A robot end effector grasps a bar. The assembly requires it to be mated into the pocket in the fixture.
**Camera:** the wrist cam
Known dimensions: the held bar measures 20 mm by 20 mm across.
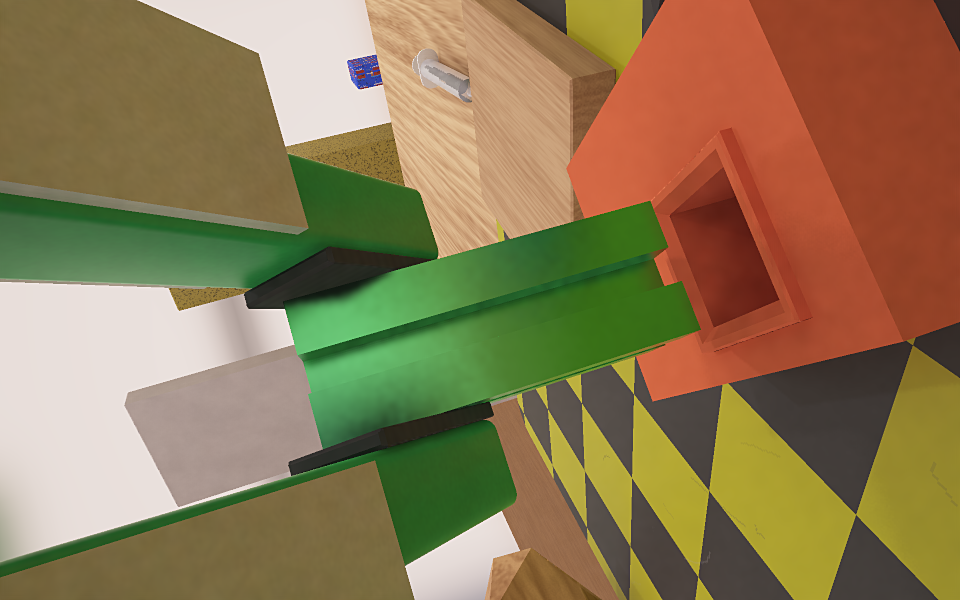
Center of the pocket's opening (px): [708, 255]
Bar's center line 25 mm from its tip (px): [500, 326]
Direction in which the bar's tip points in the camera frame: [0.94, -0.27, 0.19]
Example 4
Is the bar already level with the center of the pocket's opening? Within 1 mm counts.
No
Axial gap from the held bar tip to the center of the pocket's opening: 9.2 mm
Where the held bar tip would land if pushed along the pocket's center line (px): [700, 266]
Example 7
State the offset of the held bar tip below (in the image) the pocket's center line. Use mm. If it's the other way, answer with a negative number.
+1.4
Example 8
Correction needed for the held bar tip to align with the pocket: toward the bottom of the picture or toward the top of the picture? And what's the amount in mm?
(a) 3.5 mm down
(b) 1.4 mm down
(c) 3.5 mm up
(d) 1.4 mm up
d
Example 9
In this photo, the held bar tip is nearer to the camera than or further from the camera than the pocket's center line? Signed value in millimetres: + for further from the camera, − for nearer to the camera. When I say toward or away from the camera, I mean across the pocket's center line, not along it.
+3.3
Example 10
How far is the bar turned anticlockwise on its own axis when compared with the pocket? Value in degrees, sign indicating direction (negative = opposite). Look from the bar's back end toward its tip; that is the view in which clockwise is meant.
0.0
